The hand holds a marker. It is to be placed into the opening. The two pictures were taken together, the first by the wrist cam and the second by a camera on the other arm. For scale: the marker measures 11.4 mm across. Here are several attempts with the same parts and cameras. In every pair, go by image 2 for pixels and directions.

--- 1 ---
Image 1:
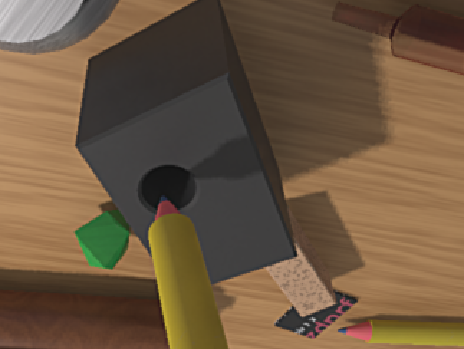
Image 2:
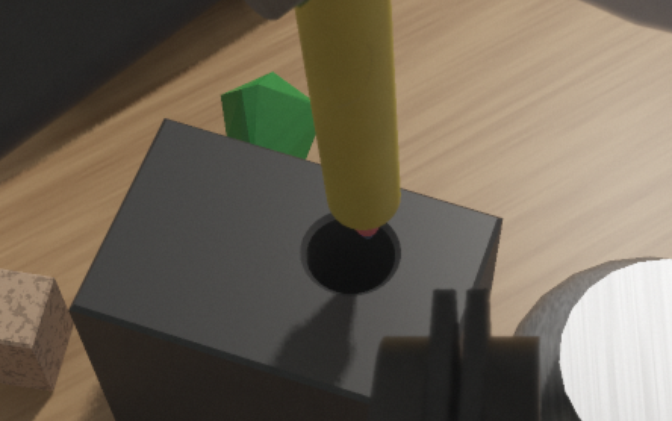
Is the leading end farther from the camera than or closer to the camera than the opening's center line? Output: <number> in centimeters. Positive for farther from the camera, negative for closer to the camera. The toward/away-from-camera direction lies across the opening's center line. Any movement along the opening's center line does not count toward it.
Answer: -0.08

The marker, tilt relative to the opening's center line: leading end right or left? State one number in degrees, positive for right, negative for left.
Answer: 3

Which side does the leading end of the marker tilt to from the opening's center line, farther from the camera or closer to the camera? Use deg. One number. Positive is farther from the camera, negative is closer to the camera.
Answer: 8

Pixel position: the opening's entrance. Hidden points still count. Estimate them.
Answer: (350, 252)

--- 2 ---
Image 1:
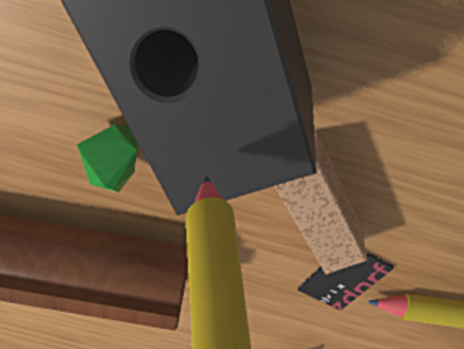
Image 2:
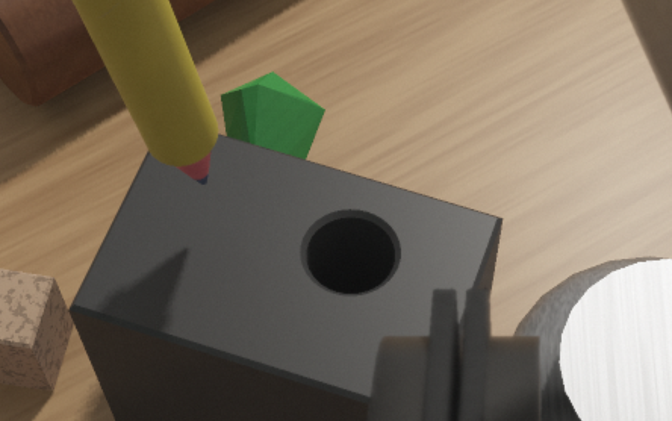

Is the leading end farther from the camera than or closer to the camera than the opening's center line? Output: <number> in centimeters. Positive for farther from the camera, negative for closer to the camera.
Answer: 1.01

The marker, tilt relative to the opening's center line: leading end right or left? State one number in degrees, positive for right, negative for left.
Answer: 7

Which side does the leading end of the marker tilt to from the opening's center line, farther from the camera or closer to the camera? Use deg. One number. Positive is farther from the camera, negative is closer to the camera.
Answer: 4

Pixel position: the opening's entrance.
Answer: (350, 252)

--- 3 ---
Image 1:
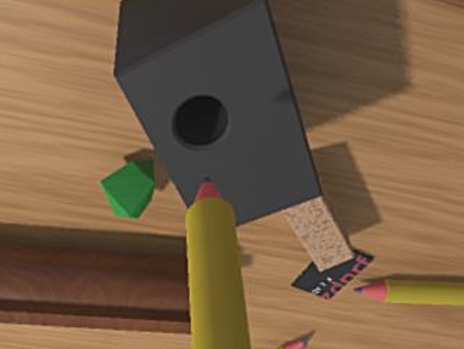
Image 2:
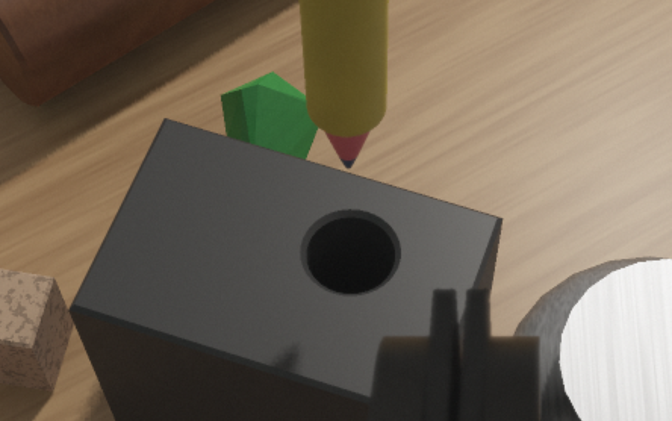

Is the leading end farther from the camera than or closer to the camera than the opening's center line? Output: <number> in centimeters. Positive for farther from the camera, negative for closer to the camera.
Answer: 0.00

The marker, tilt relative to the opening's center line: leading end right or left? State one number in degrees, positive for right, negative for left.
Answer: 0

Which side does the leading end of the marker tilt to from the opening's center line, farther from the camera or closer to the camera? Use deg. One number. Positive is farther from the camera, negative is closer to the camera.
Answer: 0

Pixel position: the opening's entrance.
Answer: (350, 252)

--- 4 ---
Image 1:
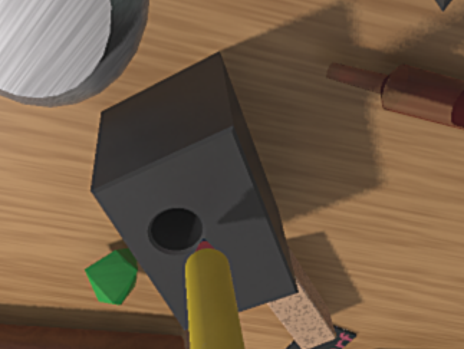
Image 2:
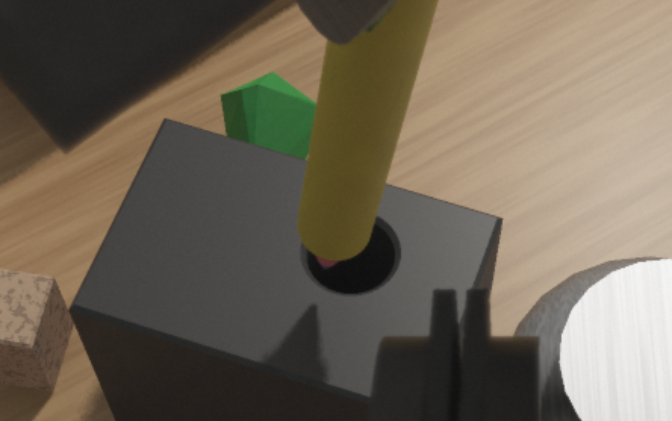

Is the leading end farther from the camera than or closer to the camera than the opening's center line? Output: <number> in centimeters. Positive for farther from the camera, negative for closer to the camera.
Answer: -0.61

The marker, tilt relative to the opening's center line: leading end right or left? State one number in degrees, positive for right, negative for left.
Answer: -7

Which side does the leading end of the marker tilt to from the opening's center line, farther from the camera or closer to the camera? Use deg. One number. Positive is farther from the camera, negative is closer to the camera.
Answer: 7

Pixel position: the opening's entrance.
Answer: (350, 252)

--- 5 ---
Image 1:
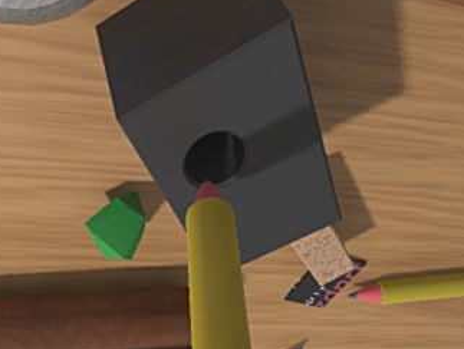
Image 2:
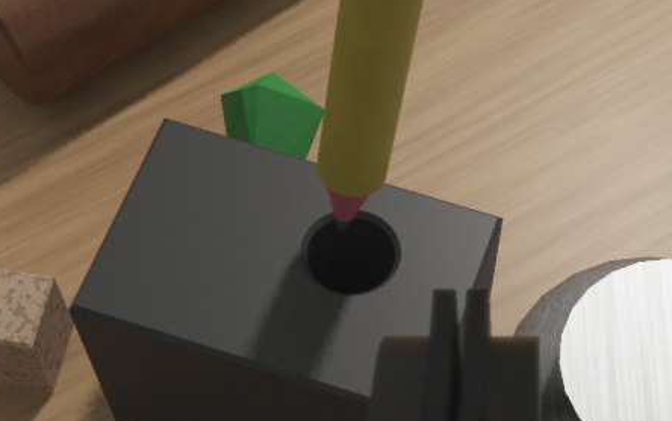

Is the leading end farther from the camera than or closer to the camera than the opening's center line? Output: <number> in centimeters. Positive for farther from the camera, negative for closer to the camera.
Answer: 0.47

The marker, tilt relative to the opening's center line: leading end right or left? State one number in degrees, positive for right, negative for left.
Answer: -8

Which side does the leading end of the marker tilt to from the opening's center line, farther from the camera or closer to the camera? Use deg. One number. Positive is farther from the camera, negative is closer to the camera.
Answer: -6

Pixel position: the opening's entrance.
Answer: (350, 252)
